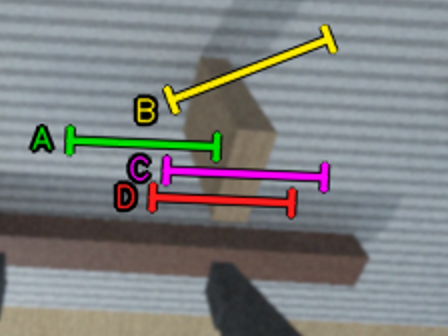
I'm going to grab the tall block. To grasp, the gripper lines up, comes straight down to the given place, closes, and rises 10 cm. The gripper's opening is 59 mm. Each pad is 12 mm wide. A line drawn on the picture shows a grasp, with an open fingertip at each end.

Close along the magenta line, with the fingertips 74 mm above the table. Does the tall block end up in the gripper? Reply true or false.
true
